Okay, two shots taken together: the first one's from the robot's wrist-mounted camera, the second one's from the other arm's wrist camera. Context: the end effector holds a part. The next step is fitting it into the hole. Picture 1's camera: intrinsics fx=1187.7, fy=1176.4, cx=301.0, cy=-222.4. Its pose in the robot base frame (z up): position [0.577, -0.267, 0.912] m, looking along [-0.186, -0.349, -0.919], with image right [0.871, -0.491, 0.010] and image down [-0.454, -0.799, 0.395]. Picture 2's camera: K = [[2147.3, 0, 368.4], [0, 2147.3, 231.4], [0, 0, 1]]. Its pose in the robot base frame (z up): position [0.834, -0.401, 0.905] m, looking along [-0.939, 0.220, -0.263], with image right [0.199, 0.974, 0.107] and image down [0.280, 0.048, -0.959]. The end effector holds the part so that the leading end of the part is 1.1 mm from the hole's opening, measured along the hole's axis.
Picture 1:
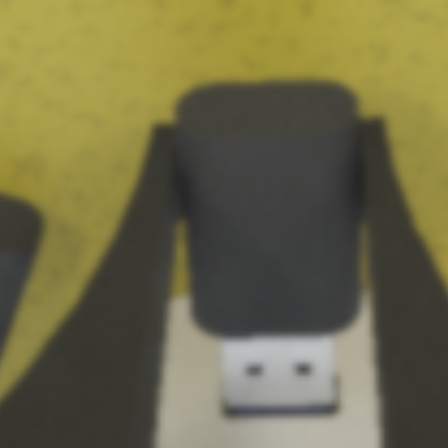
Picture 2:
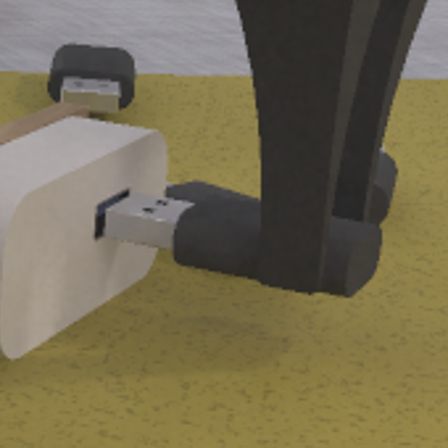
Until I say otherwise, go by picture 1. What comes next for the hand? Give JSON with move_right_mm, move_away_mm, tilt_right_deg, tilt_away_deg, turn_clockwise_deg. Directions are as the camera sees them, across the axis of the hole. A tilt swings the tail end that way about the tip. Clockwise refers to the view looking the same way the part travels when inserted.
{"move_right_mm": 0.0, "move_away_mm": 0.1, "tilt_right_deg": 0, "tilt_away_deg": 0, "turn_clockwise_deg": 0}
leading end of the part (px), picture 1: (280, 388)
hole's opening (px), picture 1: (280, 395)
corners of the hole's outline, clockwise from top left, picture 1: (225, 377), (336, 374), (337, 413), (223, 416)
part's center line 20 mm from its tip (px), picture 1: (273, 252)
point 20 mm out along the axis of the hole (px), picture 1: (274, 260)
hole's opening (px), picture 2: (112, 213)
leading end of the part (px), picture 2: (119, 214)
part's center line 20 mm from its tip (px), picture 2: (243, 238)
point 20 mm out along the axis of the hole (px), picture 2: (236, 236)
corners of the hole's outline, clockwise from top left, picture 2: (97, 206), (129, 189), (127, 220), (94, 238)
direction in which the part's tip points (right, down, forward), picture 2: [-0.95, -0.18, 0.24]
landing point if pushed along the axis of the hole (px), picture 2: (112, 213)
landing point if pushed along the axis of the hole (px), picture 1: (280, 396)

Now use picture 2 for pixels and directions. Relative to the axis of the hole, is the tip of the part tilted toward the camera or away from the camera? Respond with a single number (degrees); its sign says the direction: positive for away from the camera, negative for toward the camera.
0
